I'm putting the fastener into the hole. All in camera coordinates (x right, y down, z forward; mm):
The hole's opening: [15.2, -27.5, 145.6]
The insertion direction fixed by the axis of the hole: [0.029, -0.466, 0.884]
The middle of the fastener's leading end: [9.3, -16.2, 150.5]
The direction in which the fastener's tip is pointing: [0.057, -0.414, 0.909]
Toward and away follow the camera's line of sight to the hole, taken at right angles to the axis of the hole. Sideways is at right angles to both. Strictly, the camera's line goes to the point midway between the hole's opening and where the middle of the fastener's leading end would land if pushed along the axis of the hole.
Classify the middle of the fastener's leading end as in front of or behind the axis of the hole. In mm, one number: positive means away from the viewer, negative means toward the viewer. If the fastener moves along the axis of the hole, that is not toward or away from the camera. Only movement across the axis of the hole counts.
11.2
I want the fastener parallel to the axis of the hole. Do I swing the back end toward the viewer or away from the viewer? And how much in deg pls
away, 3.5°
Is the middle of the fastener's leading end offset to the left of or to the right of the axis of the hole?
left
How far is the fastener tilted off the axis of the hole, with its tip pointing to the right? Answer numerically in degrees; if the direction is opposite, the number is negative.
1.0
